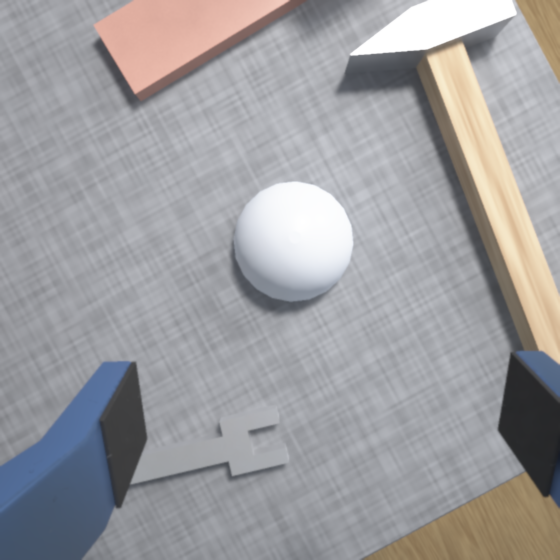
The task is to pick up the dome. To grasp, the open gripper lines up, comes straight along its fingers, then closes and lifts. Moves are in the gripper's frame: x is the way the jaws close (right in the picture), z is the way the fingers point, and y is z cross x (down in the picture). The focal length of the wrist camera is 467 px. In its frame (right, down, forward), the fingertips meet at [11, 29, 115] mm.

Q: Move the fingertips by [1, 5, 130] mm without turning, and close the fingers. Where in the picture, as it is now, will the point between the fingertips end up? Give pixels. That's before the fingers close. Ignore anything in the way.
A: [300, 256]

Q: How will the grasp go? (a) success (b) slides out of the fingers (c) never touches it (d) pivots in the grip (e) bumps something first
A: b
